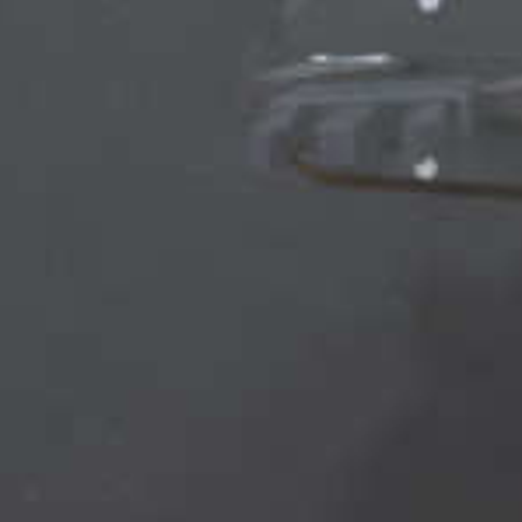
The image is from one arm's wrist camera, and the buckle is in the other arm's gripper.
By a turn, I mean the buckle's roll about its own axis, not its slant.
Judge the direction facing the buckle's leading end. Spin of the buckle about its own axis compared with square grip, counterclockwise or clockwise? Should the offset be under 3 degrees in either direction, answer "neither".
Counterclockwise
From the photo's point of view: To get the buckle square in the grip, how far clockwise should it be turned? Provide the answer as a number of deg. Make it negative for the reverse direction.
4
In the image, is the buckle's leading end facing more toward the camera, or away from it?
Toward
